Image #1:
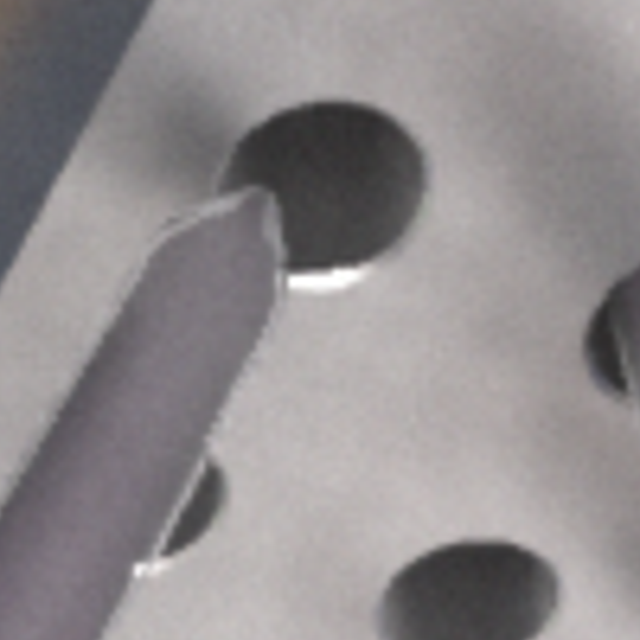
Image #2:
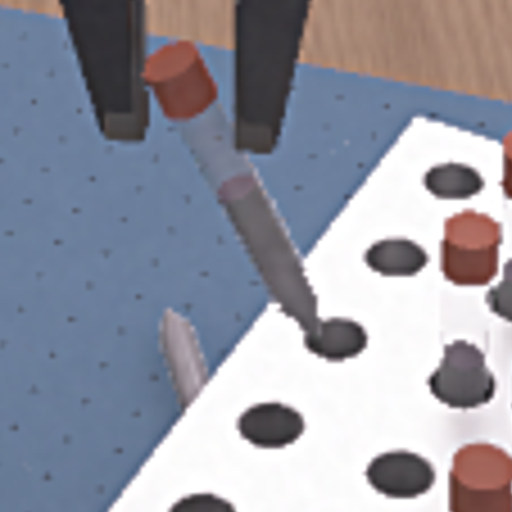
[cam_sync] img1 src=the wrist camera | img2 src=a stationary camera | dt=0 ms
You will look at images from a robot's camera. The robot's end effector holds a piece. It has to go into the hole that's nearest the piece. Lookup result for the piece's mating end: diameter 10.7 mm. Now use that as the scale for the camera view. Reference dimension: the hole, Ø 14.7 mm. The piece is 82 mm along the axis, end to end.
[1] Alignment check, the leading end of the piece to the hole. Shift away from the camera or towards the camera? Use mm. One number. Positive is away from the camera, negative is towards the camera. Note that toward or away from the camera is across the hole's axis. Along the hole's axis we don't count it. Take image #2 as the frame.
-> -0.4
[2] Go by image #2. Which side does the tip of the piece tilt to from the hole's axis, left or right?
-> right
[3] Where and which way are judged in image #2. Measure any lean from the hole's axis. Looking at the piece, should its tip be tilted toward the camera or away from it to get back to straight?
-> away
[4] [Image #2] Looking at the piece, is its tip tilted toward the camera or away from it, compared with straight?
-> toward
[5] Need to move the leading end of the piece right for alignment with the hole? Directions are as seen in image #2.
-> yes
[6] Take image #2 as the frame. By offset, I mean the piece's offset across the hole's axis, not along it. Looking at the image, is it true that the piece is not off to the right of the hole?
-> Yes
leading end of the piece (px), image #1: (258, 202)
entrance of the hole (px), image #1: (322, 197)
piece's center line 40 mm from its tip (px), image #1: (55, 565)
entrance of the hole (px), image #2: (335, 337)
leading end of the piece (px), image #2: (315, 334)
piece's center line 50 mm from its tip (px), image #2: (228, 171)
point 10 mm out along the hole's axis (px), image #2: (336, 305)
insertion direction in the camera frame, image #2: [0.01, 0.79, 0.61]
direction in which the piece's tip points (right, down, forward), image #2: [0.40, 0.75, 0.52]
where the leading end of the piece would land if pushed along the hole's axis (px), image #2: (315, 336)
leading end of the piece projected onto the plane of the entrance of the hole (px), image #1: (257, 196)
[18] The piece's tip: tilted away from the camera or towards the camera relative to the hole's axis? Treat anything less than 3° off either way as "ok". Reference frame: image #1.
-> away
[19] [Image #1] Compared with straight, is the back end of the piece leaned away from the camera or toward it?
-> Toward the camera
